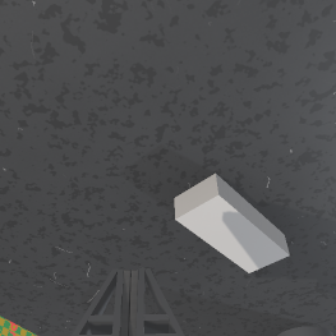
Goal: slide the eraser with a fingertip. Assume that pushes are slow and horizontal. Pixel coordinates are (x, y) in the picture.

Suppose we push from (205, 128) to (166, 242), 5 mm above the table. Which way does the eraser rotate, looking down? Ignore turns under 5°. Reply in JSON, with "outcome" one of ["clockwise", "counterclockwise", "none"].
{"outcome": "counterclockwise"}
